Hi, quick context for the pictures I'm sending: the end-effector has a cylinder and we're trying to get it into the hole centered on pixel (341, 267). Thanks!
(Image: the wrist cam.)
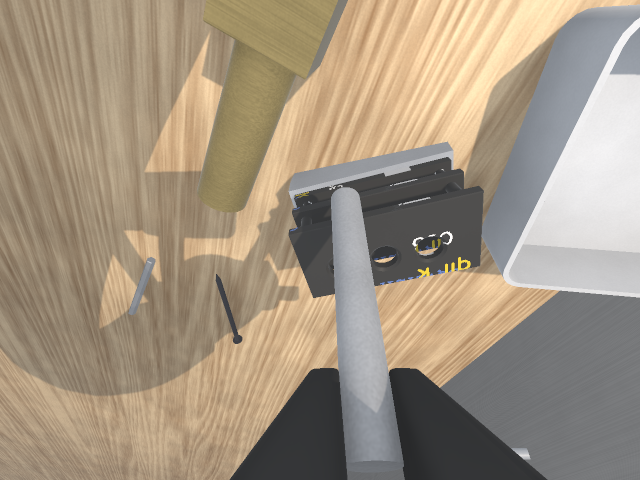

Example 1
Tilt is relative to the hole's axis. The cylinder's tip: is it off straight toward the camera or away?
Toward, by 9°.

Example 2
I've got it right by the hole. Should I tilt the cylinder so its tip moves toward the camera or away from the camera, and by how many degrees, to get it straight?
Tip away from the camera, 9°

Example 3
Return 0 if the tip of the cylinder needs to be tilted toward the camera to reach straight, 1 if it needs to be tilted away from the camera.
1

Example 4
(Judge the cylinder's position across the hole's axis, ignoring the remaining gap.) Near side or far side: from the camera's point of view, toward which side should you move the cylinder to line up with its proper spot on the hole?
Far side

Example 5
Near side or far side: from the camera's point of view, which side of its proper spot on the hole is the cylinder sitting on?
Near side

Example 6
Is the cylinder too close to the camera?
Yes.

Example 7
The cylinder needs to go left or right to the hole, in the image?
Left
